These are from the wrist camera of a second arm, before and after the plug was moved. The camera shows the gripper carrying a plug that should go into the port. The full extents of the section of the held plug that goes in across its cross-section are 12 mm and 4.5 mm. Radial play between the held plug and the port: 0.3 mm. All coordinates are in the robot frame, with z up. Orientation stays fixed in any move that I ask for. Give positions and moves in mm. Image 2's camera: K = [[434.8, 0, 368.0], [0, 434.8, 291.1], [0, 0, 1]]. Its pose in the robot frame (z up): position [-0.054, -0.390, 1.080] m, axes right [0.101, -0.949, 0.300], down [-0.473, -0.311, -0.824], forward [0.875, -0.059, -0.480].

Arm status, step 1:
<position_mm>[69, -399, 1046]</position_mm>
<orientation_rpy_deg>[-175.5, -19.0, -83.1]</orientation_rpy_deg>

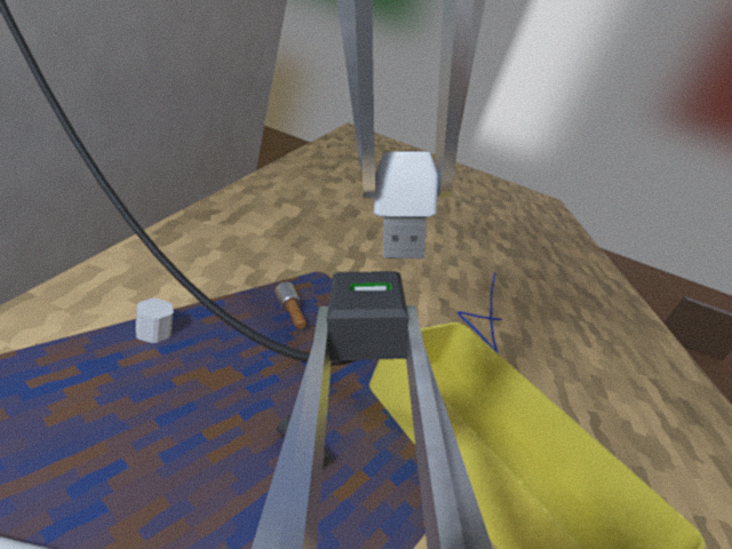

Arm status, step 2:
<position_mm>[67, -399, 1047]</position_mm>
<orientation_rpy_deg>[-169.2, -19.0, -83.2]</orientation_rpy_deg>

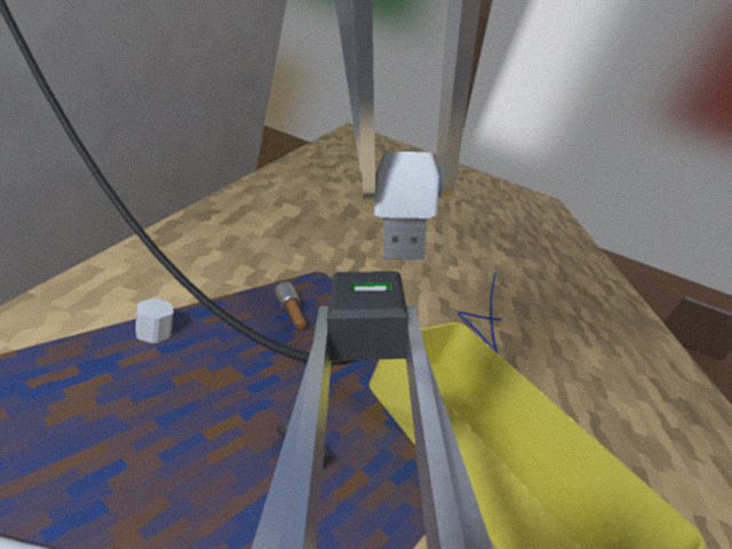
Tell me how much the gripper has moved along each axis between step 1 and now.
[-2, 0, 1]
